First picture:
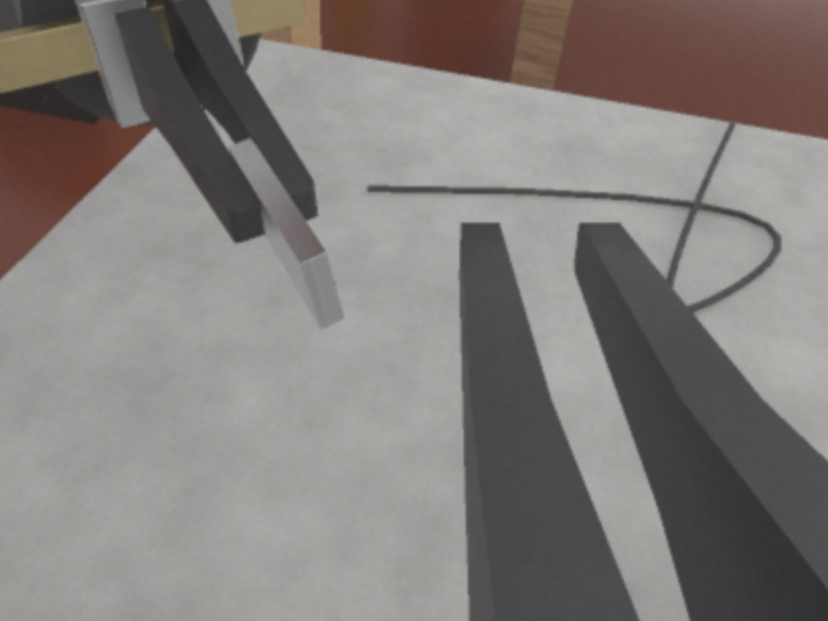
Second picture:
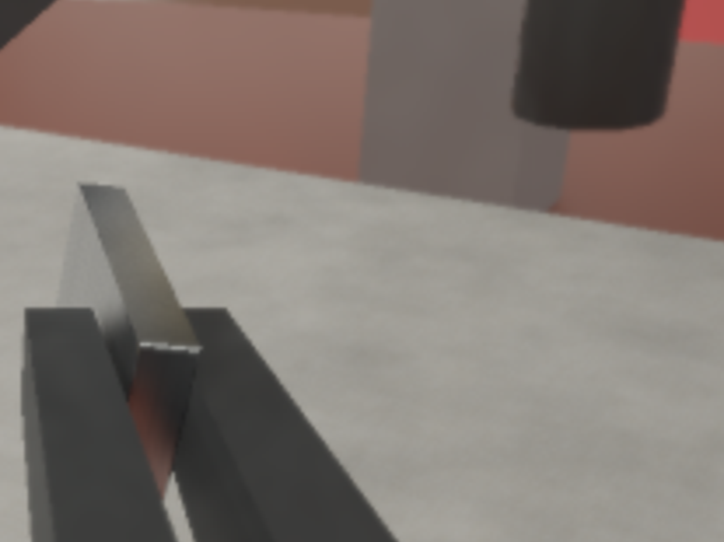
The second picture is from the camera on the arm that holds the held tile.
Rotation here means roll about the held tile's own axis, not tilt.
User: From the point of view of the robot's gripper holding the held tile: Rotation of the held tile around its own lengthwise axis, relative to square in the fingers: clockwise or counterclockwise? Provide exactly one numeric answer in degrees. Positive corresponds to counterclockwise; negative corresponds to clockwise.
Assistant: -6

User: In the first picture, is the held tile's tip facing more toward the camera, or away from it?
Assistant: Toward
